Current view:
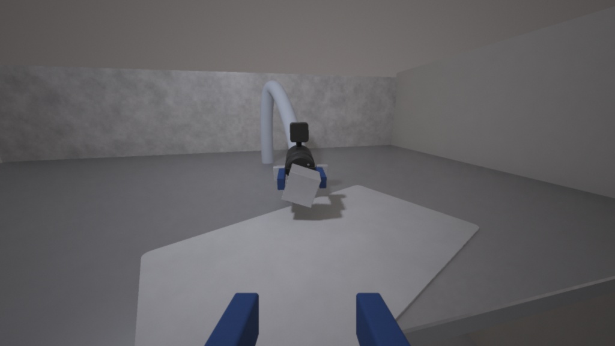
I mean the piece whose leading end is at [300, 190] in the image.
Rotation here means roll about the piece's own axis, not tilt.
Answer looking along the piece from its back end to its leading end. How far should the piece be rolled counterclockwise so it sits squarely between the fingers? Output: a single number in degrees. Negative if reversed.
-19.0

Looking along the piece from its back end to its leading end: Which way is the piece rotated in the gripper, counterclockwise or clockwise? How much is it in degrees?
Counterclockwise, 19.0 deg

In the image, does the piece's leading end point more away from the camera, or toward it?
Toward
